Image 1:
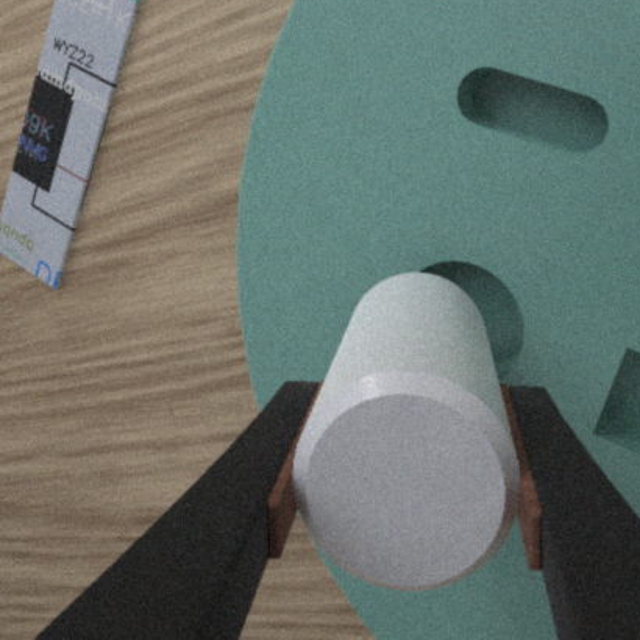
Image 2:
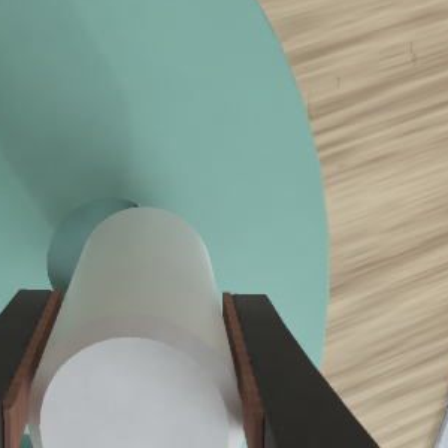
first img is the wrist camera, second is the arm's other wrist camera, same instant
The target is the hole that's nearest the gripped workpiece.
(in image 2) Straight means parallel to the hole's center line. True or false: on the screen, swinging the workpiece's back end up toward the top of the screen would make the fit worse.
False
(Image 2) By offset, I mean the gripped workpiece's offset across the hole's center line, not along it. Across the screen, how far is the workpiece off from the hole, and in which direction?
5 mm to the right
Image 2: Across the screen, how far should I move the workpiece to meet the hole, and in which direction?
5 mm to the left
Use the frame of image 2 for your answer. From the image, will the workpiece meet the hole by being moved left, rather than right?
Yes
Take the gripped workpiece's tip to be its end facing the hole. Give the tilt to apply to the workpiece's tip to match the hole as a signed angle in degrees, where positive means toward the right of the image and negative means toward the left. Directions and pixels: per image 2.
-17°
